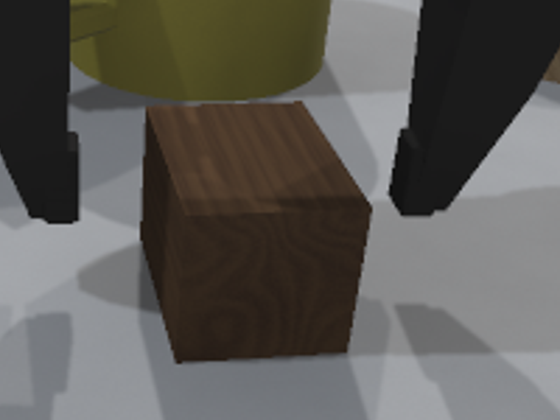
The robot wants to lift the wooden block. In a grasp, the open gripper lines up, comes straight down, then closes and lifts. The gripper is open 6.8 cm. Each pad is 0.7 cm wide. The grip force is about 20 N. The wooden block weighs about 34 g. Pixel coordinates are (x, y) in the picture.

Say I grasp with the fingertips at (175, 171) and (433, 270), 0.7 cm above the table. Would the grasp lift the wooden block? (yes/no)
no
